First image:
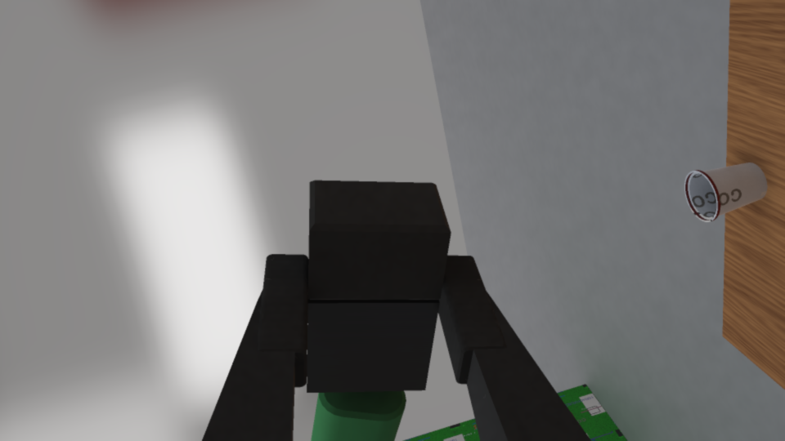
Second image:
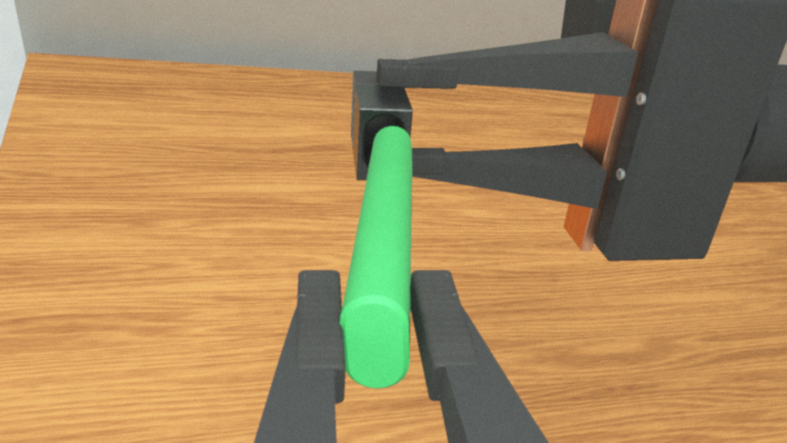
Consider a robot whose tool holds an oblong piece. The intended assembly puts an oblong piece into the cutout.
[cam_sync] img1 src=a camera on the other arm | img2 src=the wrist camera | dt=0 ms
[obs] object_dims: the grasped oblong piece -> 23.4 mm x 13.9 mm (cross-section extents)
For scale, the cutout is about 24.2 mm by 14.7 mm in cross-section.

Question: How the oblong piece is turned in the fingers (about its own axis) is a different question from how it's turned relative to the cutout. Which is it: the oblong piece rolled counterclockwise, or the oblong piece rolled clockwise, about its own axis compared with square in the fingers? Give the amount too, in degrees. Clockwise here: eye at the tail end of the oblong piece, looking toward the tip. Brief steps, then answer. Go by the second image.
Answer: Across its tip, its midline runs from [377, 156] to [408, 155]
Square in the fingers, that would run from [377, 154] to [408, 157]
So it's rolled about 6° counterclockwise
Answer: counterclockwise, 6 degrees
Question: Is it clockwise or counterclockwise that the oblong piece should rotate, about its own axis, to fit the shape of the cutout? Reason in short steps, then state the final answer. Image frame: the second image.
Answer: Across its tip, its midline runs from [377, 156] to [408, 155]
Matched to the cutout, that would run from [377, 154] to [408, 157]
So it's rolled about 6° counterclockwise
Answer: clockwise
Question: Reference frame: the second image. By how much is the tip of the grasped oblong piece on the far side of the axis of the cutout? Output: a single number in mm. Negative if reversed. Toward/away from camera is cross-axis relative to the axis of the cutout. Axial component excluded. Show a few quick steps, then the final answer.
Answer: The second image: tip at [393, 156], cutout at [384, 146]
The first image: tip at [363, 393], cutout at [364, 363]
Let g be the gap along the axis, d the offset away from the second image's camera, and s the offset to the right in the second image
s ≈ 2.4 mm
In the second image it looks 4.2 mm out along the axis: 0.4 g + 0.92 d - 0.01 s = 4.2
In the first image it looks 7.7 mm out along the axis: 0.69 g + 0.12 d + 0.71 s = 7.7
Solving: g = 8.5 mm, d = 0.9 mm
Answer: 0.9
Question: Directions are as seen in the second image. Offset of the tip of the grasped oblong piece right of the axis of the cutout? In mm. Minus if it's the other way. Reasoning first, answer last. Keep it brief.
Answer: Tip at [393, 156], cutout at [384, 146]
Gap along the axis ≈ 8.4 mm
Pushed straight in, it lands at [390, 146]
Its miss has a component of 6.4 px right
Scale that way ≈ 2.64 px/mm
Offset = 6.4 / 2.64 = 2.4 mm
Answer: 2.4
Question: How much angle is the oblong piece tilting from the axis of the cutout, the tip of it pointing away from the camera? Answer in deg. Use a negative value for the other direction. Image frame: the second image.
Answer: 6
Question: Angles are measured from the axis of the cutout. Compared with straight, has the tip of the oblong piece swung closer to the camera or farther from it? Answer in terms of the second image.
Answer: farther
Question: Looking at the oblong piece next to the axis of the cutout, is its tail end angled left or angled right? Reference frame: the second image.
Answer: left
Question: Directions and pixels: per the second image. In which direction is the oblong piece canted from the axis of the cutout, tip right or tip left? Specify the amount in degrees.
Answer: right, 7 degrees
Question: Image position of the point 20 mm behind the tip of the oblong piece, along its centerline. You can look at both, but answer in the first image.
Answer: [353, 432]
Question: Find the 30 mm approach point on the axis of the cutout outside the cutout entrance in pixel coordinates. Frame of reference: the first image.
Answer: [357, 437]
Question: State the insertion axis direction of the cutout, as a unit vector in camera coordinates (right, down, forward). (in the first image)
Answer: [0.08, -0.83, -0.55]
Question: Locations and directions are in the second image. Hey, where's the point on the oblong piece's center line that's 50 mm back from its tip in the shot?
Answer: [387, 212]
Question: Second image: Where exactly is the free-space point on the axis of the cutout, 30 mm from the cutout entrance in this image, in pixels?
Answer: [392, 181]
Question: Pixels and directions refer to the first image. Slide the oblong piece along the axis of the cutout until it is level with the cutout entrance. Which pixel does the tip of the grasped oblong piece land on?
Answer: [365, 370]
